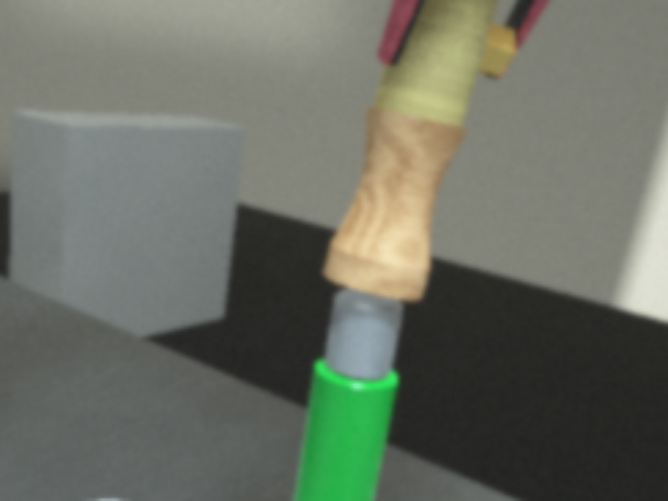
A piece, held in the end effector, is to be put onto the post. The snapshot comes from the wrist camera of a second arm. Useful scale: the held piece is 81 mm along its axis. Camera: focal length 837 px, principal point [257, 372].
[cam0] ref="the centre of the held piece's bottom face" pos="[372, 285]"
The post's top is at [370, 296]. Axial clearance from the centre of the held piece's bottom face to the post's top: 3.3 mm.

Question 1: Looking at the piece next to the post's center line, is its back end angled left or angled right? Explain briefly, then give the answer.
Leading end at [372, 285]
50 mm back along its center line: [422, 98]
If it were straight, that would be at [406, 95]
The difference has a component of 16.3 px right
At about 3.96 px/mm, that's 16.3 / 3.96 = 4.1 mm
Its back end leans asin(4.1 / 50) = 5° that way, so its leading end points left
Answer: Right

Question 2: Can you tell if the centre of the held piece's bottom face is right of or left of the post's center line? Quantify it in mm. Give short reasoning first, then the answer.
Leading end at [372, 285], post at [370, 296]
Gap along the axis ≈ 3.3 mm
Pushed straight on, it lands at [370, 296]
Its miss has a component of 0.2 px right
Scale that way ≈ 3.65 px/mm
Offset = 0.2 / 3.65 = 0.1 mm
Answer: 0.1 mm right

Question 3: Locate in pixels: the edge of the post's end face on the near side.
[368, 304]

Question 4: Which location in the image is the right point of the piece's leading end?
[421, 297]

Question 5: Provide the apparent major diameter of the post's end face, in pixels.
59

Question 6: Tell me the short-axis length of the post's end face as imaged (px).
15

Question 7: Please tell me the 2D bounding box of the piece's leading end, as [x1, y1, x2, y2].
[324, 271, 421, 300]

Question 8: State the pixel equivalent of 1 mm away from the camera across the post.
0.9

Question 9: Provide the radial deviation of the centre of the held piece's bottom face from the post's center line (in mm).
0.1
